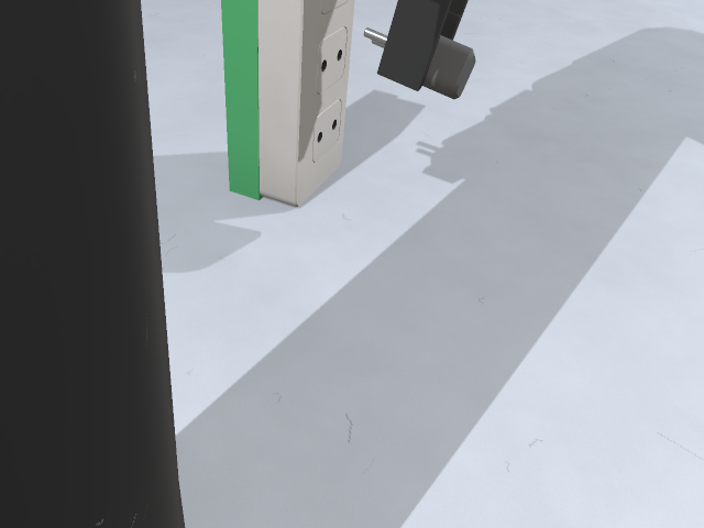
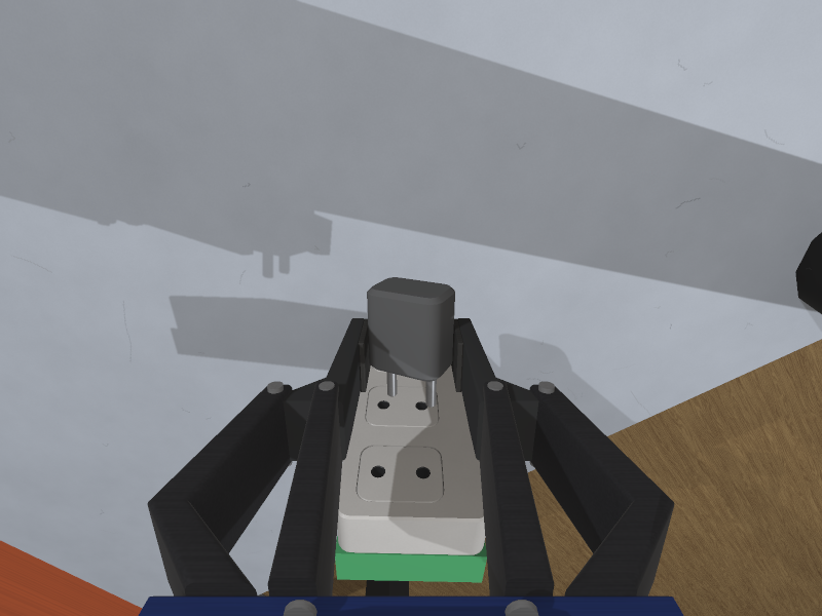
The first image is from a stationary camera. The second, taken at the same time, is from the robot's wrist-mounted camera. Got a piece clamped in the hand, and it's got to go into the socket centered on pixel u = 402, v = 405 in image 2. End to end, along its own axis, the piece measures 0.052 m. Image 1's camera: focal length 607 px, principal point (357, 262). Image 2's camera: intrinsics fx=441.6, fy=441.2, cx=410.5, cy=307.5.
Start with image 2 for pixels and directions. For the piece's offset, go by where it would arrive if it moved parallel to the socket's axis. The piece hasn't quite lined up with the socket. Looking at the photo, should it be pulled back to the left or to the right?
It should be pulled back to the left.
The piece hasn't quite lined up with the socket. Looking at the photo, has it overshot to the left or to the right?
It has overshot to the right.
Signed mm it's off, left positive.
-3.9 mm
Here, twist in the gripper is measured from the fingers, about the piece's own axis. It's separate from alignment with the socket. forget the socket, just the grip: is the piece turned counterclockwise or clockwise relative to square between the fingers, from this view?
clockwise
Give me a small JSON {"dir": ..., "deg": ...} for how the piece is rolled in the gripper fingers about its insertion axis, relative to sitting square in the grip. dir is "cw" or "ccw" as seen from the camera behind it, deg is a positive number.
{"dir": "cw", "deg": 26}
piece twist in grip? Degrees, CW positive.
+26°
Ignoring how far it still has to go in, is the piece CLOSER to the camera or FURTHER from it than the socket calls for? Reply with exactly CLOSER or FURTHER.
CLOSER
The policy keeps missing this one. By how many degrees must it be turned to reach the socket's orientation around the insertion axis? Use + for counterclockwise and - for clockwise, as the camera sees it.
26°
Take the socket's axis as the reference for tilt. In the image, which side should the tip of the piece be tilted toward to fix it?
Left
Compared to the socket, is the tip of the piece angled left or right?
Right.
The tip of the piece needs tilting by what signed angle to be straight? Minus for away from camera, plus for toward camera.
-10°
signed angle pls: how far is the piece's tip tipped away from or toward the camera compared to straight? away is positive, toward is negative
-10°
